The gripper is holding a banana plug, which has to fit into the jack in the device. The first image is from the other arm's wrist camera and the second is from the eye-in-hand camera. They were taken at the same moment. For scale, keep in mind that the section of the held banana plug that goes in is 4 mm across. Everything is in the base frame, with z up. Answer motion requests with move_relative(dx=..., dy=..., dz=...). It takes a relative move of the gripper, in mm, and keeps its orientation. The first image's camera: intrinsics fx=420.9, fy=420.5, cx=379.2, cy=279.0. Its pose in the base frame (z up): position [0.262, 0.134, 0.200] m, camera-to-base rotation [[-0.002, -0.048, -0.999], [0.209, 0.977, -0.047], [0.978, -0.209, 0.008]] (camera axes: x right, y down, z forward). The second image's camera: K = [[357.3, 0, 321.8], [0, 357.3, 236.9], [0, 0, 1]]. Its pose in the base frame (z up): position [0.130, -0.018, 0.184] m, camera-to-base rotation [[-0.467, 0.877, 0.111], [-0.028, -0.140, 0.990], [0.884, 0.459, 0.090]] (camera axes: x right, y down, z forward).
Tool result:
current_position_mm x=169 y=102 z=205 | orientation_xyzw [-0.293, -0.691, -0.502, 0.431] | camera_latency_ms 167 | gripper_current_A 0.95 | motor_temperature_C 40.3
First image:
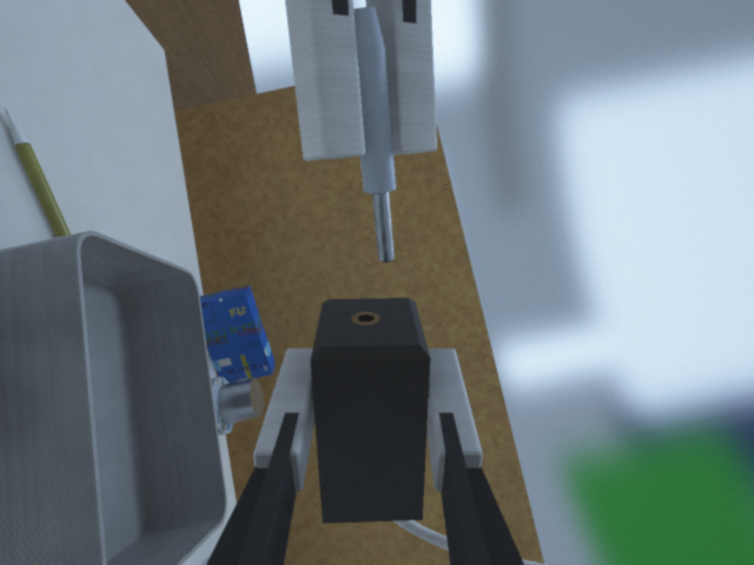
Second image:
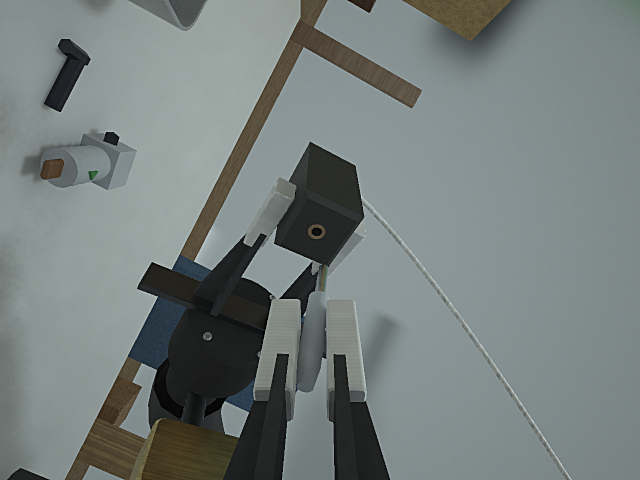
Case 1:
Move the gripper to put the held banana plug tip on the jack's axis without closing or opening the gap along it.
move_relative(dx=-3, dy=-2, dz=-5)
